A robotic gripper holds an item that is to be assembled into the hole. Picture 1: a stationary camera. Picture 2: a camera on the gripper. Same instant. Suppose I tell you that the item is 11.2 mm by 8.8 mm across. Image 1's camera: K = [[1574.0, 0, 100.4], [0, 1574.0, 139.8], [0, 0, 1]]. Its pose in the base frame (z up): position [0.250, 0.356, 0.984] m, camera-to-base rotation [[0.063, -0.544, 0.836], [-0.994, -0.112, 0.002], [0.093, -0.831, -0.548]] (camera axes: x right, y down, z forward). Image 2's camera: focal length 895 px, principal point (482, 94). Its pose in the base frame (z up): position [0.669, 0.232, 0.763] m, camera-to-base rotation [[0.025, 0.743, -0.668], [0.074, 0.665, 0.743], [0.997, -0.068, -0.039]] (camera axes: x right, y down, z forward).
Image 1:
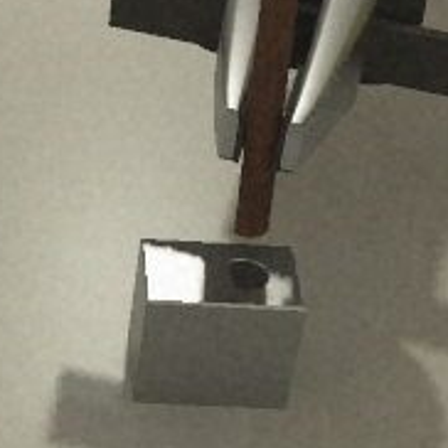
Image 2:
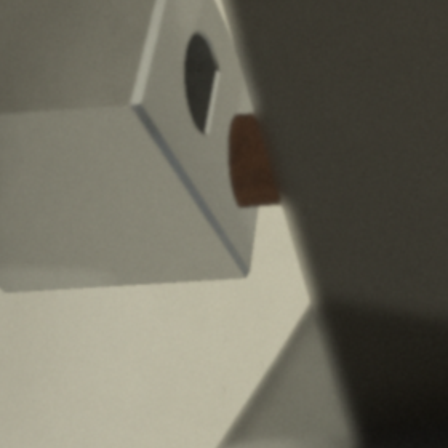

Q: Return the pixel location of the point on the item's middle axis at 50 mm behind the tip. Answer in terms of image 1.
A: (266, 75)
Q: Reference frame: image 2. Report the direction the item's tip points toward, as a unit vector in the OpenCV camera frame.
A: [-1.00, 0.07, -0.04]
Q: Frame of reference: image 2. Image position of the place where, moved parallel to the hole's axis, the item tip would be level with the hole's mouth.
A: (183, 165)
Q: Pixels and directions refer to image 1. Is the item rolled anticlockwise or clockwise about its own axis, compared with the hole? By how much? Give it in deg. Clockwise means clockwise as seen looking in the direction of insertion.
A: Clockwise, 16 degrees
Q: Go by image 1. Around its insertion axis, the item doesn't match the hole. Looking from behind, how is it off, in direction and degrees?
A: Clockwise by 16°
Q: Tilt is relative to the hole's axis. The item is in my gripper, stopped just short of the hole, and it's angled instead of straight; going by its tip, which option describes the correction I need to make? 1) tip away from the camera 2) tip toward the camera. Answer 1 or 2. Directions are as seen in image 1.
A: 2
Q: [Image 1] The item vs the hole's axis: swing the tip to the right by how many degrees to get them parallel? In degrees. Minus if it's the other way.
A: -3
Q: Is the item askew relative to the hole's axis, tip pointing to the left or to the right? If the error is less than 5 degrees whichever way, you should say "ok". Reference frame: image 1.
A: ok
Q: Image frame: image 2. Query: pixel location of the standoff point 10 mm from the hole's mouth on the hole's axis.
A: (280, 77)
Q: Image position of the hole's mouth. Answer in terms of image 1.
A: (245, 274)
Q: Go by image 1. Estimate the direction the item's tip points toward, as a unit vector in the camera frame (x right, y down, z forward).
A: [-0.04, 0.80, 0.59]
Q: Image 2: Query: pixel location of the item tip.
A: (239, 161)
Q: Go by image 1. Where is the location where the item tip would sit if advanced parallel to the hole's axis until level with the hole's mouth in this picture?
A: (245, 244)
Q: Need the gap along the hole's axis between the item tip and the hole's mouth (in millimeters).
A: 7 mm
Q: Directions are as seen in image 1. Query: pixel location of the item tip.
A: (248, 225)
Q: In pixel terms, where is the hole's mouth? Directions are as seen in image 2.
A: (203, 82)
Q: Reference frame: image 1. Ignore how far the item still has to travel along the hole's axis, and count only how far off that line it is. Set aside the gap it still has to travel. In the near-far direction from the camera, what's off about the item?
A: It's too far from the camera.
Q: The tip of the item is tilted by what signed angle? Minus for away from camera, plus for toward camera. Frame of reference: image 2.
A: +4°
